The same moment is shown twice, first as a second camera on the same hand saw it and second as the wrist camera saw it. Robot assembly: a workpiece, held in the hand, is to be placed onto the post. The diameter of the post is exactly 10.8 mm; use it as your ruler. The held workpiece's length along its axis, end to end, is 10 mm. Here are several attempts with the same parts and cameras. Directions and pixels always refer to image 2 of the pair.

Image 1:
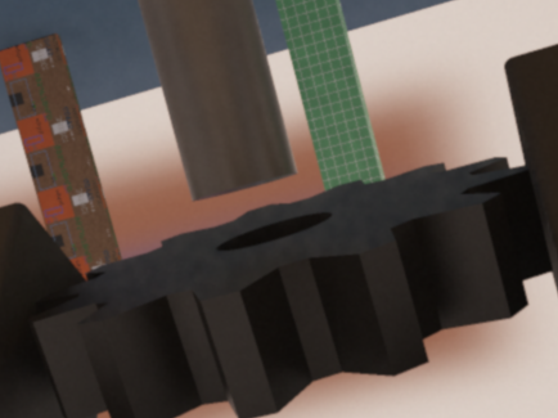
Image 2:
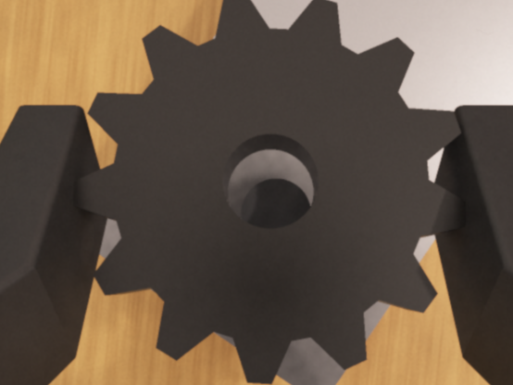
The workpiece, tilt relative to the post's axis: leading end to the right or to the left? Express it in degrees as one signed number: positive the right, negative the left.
0

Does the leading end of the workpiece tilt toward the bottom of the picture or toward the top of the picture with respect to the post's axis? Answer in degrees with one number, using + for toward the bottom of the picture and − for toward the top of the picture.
7

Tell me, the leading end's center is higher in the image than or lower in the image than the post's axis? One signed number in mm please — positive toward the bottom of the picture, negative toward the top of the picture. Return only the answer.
-3.3

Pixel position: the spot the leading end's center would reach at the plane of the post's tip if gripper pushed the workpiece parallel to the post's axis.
[270, 192]

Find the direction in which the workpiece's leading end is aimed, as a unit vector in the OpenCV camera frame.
[0.00, 0.11, 0.99]

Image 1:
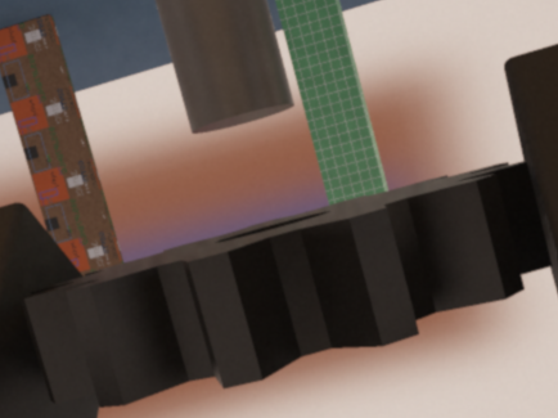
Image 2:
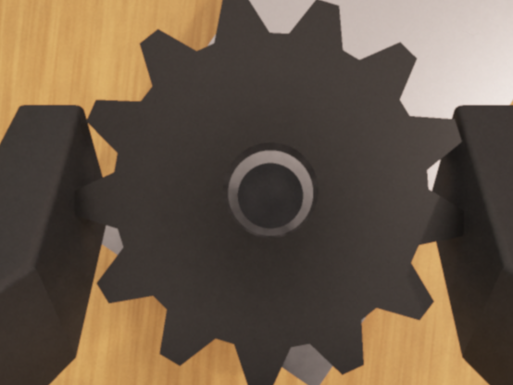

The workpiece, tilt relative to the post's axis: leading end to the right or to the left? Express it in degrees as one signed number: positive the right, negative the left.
0

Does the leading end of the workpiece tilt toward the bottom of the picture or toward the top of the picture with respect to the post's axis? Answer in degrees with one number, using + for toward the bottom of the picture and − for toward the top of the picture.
0

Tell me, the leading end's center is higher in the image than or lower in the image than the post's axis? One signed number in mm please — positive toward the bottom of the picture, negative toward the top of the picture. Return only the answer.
0.0

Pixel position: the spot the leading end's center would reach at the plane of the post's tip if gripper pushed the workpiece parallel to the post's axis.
[270, 195]

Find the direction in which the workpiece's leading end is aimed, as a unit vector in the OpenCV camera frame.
[0.00, 0.01, 1.00]

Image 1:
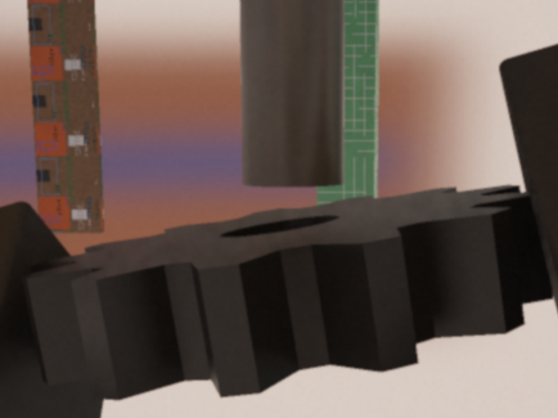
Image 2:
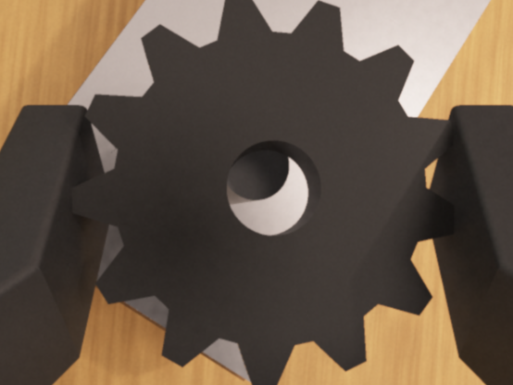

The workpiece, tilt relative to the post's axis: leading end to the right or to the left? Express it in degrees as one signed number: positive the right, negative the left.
9

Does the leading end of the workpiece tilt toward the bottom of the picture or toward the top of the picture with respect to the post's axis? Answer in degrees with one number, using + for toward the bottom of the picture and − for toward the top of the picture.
1

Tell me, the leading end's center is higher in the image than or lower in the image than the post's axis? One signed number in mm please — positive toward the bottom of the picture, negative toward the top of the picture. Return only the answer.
4.4

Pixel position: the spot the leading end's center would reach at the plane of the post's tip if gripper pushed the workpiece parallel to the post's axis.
[259, 194]

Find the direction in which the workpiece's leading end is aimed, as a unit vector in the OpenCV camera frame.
[-0.12, 0.04, 0.99]

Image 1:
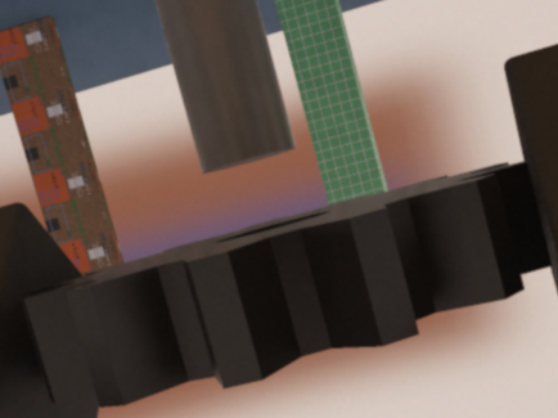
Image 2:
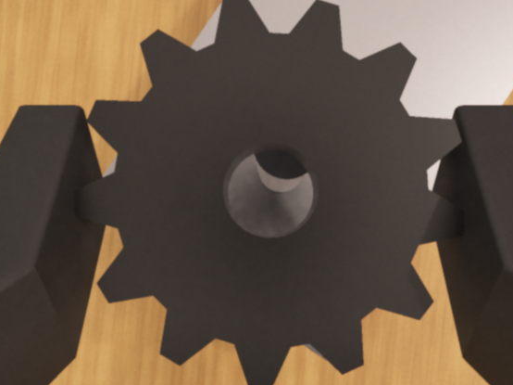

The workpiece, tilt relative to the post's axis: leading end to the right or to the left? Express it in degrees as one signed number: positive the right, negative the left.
0

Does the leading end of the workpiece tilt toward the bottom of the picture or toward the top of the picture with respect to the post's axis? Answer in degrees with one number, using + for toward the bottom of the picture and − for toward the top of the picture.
0

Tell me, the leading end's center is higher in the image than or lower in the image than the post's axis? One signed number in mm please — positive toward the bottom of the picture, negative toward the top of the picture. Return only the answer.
7.9

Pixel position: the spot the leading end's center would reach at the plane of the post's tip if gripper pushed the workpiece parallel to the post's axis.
[270, 194]

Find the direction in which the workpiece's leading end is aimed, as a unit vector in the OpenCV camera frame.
[0.00, 0.01, 1.00]

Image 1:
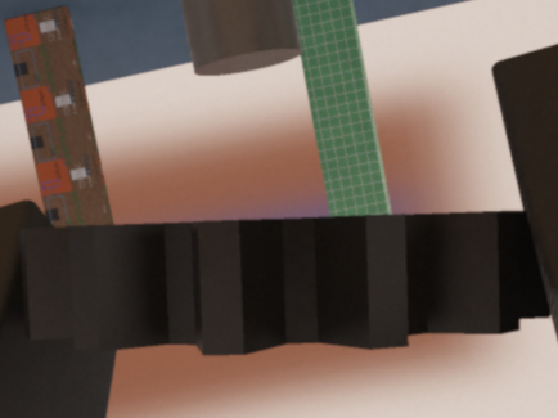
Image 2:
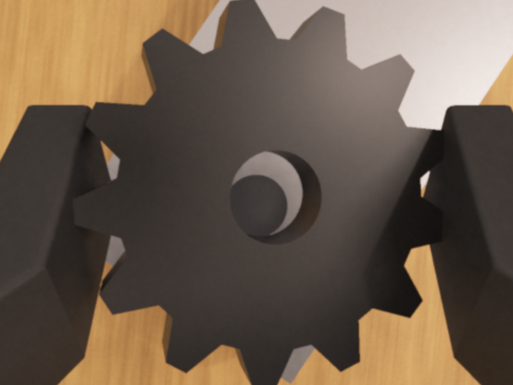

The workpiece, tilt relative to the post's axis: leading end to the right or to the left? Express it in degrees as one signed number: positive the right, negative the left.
-8

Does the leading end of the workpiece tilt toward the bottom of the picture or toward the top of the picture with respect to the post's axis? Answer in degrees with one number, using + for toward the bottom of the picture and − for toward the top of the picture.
-3

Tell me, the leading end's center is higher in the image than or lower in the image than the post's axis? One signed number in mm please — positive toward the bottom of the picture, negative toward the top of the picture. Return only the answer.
-1.9

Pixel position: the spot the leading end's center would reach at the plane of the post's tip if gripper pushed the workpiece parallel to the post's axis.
[256, 194]

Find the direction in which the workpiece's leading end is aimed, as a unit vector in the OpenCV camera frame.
[-0.21, -0.07, 0.97]

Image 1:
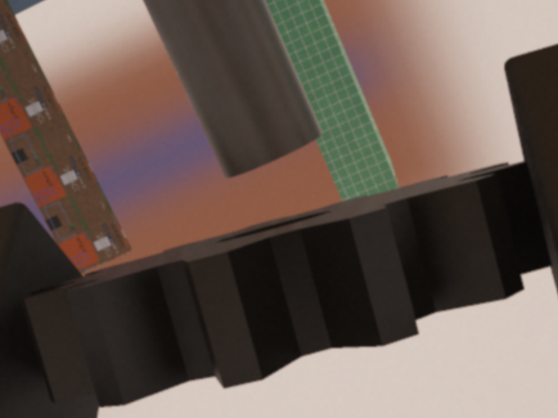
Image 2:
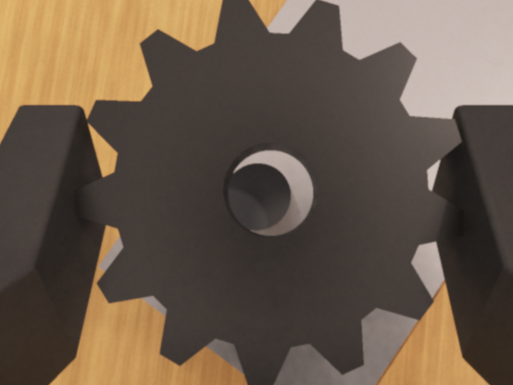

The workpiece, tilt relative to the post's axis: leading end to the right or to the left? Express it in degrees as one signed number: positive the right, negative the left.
-7

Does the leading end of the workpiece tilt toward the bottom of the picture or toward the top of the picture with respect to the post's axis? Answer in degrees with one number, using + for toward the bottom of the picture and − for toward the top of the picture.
-9

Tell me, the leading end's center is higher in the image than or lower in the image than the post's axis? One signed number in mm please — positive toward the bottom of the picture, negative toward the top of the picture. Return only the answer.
0.9

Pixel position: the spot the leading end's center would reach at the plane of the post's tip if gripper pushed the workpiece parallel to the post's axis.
[275, 201]

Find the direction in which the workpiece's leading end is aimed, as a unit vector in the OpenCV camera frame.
[0.00, 0.01, 1.00]
